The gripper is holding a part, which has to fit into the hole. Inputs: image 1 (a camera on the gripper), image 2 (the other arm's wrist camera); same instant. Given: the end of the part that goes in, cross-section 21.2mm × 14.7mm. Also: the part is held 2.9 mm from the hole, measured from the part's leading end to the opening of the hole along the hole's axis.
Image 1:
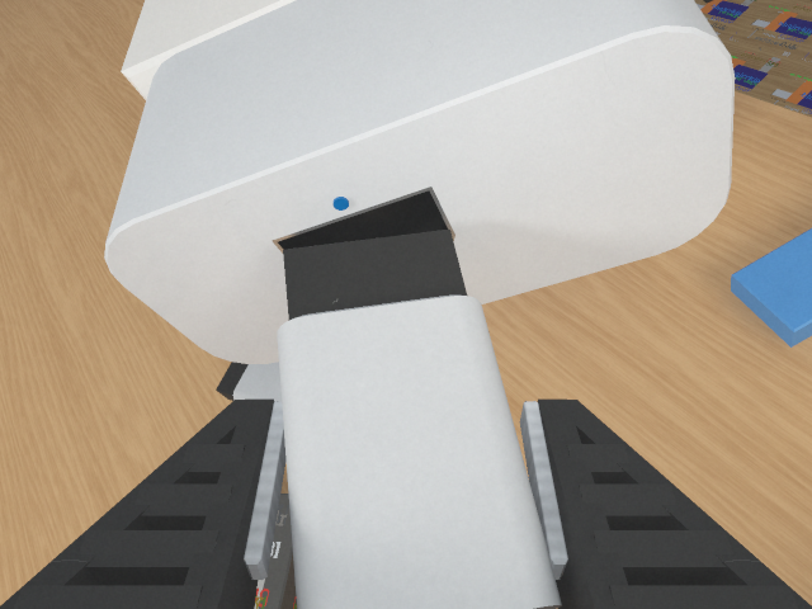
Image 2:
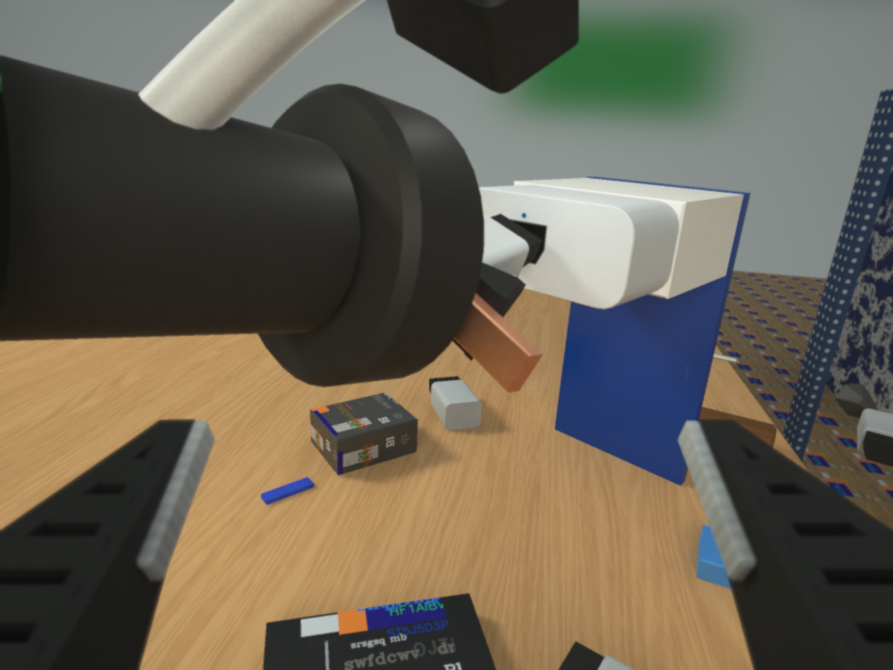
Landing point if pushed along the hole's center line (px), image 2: (519, 241)
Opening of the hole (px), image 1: (374, 252)
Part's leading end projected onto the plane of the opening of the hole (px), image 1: (368, 255)
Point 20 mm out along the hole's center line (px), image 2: (489, 246)
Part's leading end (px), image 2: (515, 242)
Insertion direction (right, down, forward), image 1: [-0.07, -0.80, 0.60]
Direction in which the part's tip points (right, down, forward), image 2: [0.65, -0.35, 0.67]
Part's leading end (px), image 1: (369, 271)
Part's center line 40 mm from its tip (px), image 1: (422, 586)

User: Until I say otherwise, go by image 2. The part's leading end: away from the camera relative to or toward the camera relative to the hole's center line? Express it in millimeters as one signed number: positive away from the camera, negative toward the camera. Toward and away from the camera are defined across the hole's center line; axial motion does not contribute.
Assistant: +1.0

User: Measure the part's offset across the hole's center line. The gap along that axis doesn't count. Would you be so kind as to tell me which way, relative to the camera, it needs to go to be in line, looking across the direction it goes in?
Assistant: Toward the camera

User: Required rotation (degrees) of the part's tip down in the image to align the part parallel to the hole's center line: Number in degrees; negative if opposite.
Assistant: +8

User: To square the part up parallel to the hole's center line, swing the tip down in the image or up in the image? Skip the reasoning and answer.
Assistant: Down

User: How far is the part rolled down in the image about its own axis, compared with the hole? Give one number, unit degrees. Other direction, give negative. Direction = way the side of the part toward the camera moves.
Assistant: +22

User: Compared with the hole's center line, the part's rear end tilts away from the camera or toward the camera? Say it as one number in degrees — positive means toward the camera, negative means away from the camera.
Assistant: +1
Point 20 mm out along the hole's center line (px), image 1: (381, 377)
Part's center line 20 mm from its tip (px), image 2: (485, 254)
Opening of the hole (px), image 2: (521, 241)

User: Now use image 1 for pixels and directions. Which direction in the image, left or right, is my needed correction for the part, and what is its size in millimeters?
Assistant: Right, 0.8 mm

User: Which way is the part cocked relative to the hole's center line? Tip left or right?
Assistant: Left

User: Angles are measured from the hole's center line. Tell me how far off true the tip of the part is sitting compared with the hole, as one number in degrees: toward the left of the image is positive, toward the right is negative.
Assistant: 6°
